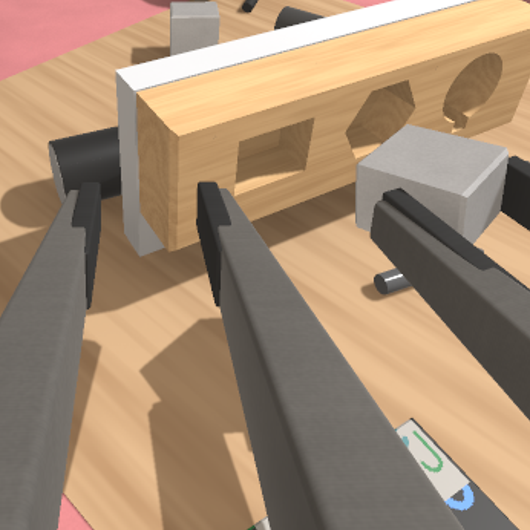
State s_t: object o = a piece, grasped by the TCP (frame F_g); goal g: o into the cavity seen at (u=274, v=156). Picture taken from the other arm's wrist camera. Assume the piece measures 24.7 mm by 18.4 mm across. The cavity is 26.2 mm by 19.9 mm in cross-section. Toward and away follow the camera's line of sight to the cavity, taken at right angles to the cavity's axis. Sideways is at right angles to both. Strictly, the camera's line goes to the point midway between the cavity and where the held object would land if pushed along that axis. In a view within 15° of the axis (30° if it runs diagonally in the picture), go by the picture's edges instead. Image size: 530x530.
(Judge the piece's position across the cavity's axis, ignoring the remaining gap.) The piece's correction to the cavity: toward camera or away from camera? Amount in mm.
Toward camera, 1.4 mm.

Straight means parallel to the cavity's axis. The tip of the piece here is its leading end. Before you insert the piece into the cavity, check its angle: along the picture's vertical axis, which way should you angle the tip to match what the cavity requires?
Up

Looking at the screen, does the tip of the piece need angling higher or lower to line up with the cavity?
Higher

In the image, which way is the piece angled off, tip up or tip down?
Tip down

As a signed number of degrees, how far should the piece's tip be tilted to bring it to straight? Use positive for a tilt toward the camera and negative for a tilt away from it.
-3°

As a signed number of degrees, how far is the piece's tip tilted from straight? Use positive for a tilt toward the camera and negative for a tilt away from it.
+3°

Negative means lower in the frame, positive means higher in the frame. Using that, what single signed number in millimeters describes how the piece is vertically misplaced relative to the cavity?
+15.0 mm
